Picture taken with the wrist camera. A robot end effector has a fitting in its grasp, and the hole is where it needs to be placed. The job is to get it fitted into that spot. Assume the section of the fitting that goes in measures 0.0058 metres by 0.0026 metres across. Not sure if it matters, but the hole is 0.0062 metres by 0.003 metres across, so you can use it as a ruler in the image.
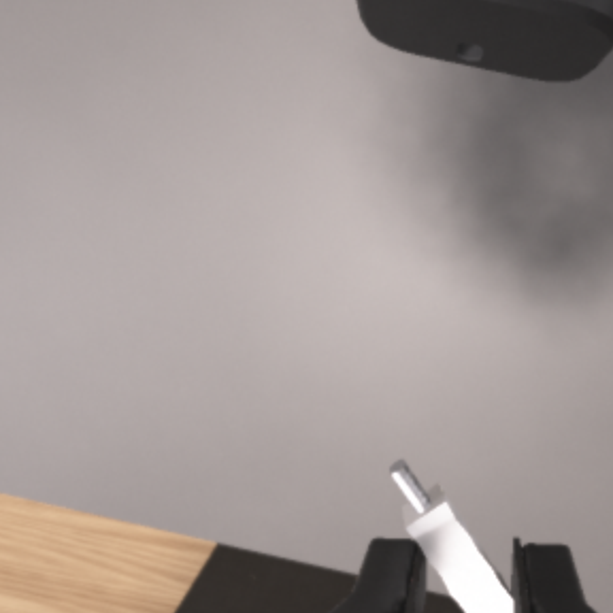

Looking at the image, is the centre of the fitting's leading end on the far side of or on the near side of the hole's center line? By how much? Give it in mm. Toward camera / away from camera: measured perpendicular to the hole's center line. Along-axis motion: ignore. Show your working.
Tip at x=396, y=466, hole at x=469, y=52
Gap along the axis ≈ 58.7 mm
Pushed straight in, it lands at x=464, y=46
Its miss has a component of 5.3 px to the near side
Scale that way ≈ 2.52 px/mm
Offset = 5.3 / 2.52 = 2.1 mm
Answer: near side, 2.1 mm
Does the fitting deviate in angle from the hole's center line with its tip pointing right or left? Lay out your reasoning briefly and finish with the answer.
Tip at x=396, y=466
20 mm back along its center line: x=466, y=567
If it were straight, that would be at x=377, y=586
The difference has a component of 84.5 px right
At about 6.33 px/mm, that's 84.5 / 6.33 = 13.3 mm
Its tail end leans asin(13.3 / 20) = 42° that way, so its tip points left
Answer: left
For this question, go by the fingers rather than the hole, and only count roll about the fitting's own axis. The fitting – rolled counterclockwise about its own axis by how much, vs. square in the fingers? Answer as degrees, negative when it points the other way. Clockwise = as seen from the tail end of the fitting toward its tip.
-11
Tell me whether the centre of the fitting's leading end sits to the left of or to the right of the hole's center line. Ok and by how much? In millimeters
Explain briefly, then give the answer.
Tip at x=396, y=466, hole at x=469, y=52
Gap along the axis ≈ 58.7 mm
Pushed straight in, it lands at x=464, y=46
Its miss has a component of 5.6 px left
Scale that way ≈ 7.5 px/mm
Offset = 5.6 / 7.5 = 0.7 mm
Answer: left, 0.7 mm
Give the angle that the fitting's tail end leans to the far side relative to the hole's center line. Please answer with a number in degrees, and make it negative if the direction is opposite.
+2
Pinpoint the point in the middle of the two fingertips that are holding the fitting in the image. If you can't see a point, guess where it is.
x=469, y=563
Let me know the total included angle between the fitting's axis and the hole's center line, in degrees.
42 deg
